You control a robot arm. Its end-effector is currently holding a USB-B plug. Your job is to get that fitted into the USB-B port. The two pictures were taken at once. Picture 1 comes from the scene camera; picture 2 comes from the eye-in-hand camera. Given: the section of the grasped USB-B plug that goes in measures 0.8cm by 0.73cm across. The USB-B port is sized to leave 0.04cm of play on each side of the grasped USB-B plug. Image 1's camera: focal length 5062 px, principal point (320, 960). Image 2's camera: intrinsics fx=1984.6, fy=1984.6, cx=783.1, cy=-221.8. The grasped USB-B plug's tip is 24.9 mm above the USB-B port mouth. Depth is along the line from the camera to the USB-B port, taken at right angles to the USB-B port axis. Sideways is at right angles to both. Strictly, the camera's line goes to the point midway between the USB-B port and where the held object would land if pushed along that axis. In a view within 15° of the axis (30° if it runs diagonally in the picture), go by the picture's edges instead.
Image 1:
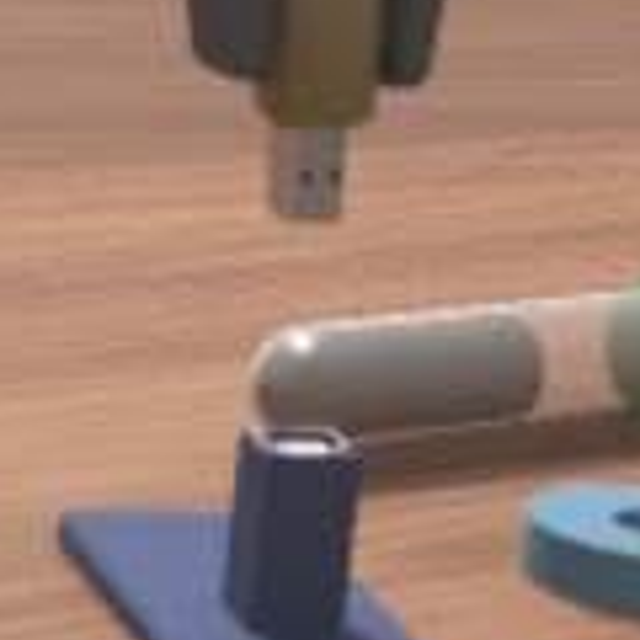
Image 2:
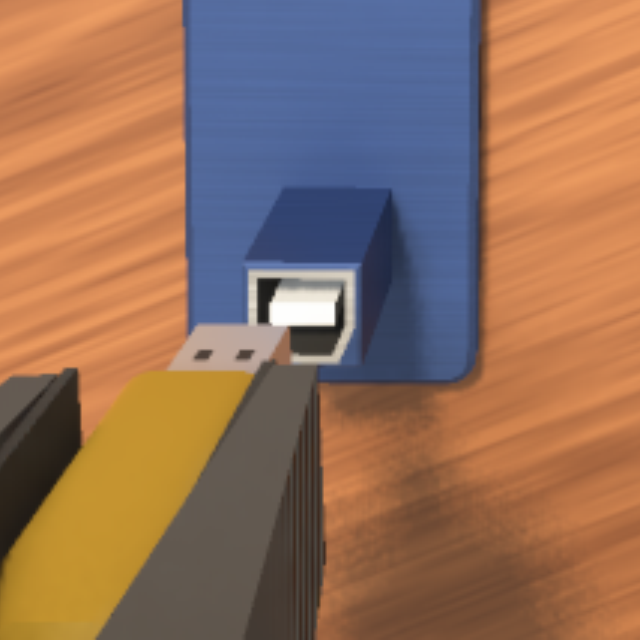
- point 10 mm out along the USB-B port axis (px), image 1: (311, 357)
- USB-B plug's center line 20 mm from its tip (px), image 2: (171, 488)
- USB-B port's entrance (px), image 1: (301, 440)
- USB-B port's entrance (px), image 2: (301, 316)
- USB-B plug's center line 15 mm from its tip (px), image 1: (314, 88)
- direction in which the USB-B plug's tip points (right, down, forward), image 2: [0.03, -0.20, 0.98]
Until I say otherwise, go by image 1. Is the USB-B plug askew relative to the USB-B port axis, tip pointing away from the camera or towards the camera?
away
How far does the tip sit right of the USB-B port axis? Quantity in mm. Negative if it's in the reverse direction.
-2.3
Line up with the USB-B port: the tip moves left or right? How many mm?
2.3 mm right
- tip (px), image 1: (307, 215)
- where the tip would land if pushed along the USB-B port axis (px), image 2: (300, 251)
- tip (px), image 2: (246, 361)
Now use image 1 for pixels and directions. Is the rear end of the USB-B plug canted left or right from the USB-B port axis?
left
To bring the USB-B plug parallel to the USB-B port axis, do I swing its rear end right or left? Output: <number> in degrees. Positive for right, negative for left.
3
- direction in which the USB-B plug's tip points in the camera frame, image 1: [-0.05, 0.90, 0.43]
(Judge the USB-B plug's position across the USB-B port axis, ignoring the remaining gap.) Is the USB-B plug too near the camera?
No
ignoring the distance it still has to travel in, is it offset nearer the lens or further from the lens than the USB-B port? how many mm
further from the lens, 6.4 mm
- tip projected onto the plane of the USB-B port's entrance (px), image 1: (284, 424)
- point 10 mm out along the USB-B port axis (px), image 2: (282, 360)
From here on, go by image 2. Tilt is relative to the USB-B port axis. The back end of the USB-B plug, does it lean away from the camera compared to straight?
Yes
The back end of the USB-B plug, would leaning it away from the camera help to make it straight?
No
